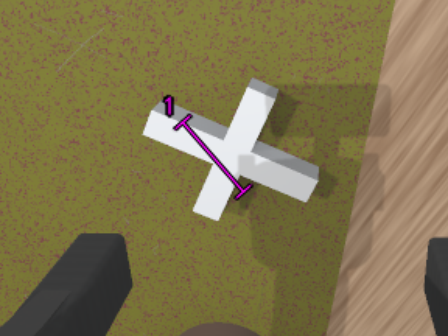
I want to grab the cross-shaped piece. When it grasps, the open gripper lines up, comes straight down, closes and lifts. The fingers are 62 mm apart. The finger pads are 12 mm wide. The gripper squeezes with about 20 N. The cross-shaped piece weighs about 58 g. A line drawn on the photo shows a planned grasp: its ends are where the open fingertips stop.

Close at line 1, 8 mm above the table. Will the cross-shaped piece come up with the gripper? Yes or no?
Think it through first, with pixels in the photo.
Open fingertips: (182, 122) and (243, 191)
Way in: a finger hits the cross-shaped piece at (168, 117).
Answer: No
